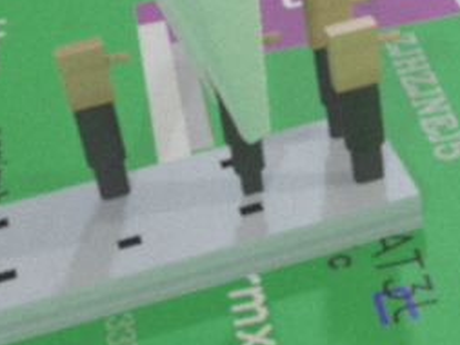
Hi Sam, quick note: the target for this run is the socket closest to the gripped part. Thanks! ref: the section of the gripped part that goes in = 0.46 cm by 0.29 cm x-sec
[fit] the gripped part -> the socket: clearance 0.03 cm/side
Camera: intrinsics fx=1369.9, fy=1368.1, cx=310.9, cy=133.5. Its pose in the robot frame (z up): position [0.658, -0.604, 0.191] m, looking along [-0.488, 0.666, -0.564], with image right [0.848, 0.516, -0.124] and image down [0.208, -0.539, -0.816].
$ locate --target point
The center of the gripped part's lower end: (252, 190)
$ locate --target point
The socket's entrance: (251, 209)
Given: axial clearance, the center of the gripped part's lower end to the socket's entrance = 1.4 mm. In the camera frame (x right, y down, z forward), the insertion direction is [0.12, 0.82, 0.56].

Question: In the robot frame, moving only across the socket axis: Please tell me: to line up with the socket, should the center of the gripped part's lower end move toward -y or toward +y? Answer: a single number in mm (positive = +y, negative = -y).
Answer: -4
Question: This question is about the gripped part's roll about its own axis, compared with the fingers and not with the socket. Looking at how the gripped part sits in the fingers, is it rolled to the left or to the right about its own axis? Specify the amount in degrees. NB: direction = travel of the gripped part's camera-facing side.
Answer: Unclear from this view: somewhere between 31° left and 3° right. I'd look again from closer, or from another side.
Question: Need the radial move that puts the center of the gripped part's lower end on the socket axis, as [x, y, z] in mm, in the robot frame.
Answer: [2.3, -4.5, 0.0]
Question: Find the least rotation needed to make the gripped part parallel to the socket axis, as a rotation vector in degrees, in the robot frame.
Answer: [-6, -7, 0]
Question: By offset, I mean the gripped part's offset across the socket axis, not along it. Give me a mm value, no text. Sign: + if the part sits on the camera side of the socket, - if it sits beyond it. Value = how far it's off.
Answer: -5
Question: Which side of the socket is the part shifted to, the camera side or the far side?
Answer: The far side, 5 mm.
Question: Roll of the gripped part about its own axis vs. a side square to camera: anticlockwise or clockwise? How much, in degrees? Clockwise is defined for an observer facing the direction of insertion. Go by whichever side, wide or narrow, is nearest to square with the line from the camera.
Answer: Hard to tell from this view: probably between 19° clockwise and 14° anticlockwise. A closer look or another angle would help.
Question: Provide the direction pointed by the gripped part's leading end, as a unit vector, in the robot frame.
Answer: [-0.12, 0.11, -0.99]
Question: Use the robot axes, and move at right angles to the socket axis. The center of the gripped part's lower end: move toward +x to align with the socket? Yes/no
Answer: Yes
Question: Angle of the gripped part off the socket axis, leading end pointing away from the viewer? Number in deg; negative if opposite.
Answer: 9
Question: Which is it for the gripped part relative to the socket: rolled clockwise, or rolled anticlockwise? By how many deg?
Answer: Can't tell exactly from this view: somewhere between 15° clockwise and 18° anticlockwise. I'd look again from closer, or from another side.
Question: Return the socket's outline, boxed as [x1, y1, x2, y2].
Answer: [237, 201, 264, 216]
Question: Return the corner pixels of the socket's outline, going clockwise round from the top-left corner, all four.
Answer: (237, 207), (260, 201), (264, 210), (241, 216)
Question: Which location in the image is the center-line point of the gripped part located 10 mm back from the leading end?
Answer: (247, 157)
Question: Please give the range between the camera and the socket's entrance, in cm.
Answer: 30.1 cm
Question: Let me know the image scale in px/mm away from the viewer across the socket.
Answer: 2.7
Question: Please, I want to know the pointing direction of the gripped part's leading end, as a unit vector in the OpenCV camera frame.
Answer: [0.08, 0.72, 0.69]
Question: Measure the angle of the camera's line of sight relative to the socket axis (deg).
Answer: 53
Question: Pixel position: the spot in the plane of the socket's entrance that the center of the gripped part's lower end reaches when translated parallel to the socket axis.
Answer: (253, 195)
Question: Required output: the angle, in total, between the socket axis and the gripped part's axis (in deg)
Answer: 9
